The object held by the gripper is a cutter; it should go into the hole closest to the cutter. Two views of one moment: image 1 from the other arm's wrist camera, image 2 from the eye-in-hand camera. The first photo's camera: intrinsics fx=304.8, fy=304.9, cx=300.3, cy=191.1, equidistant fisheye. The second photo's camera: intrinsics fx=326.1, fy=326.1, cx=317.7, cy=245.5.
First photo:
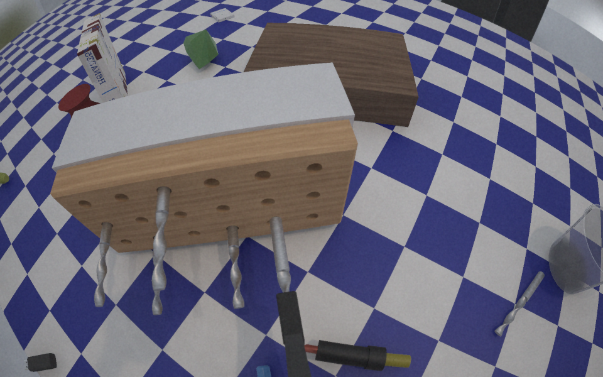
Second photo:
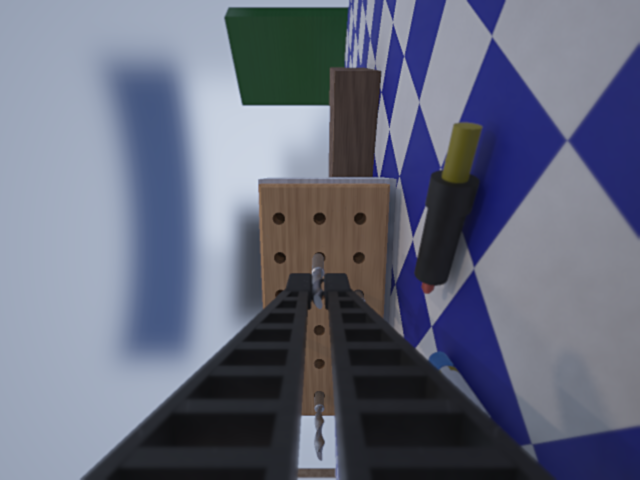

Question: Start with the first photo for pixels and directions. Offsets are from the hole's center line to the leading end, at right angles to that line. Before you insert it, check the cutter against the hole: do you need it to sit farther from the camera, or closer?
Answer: Farther

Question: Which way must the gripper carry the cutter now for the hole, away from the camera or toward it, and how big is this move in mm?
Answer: Away from the camera, 0.9 mm.

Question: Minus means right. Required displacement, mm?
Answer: 2.6 mm

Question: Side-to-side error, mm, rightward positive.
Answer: 2.6 mm

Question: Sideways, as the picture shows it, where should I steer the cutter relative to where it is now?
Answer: Further left
